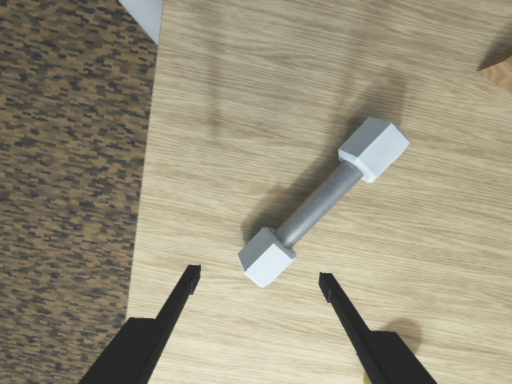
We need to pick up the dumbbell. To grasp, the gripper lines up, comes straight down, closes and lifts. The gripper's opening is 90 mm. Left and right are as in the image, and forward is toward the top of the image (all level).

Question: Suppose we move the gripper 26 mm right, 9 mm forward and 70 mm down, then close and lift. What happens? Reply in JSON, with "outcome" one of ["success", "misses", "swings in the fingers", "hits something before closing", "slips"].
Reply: {"outcome": "swings in the fingers"}

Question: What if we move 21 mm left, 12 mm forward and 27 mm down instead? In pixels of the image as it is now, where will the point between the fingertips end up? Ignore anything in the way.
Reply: (235, 244)

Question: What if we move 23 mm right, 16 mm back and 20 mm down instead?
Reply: (286, 278)

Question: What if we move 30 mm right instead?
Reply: (299, 274)

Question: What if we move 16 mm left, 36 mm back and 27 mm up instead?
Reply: (236, 347)

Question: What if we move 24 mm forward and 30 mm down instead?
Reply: (259, 230)

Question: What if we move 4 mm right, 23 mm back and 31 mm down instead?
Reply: (263, 279)

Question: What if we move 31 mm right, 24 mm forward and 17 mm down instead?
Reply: (297, 236)
